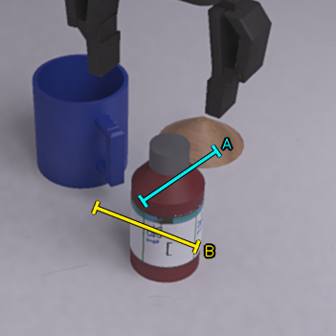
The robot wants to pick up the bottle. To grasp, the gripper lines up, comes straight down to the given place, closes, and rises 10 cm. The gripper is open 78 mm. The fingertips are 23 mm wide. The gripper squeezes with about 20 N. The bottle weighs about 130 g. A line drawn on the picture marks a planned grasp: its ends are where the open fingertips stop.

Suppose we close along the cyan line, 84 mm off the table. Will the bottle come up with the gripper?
Yes.
